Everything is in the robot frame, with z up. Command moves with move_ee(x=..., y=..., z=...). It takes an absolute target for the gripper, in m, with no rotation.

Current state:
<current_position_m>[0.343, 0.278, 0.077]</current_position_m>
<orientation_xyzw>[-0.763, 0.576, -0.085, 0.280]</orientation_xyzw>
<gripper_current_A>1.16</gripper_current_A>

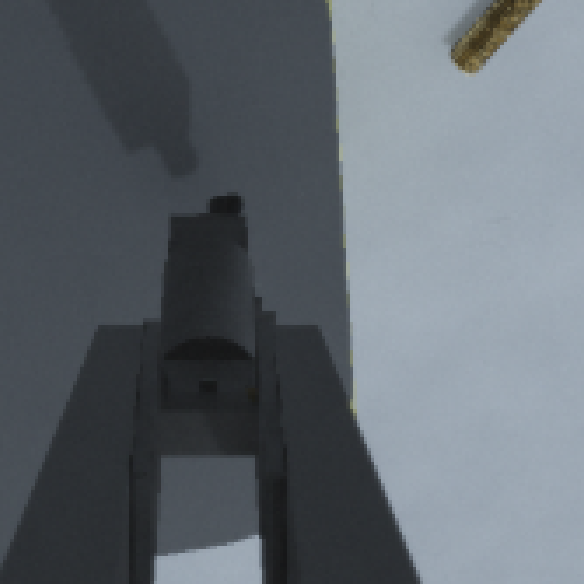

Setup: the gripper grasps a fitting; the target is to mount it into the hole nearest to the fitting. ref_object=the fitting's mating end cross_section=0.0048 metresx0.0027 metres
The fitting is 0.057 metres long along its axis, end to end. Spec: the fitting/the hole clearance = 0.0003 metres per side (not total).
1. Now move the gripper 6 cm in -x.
move_ee(x=0.283, y=0.278, z=0.077)
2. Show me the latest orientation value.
[-0.763, 0.576, -0.085, 0.280]
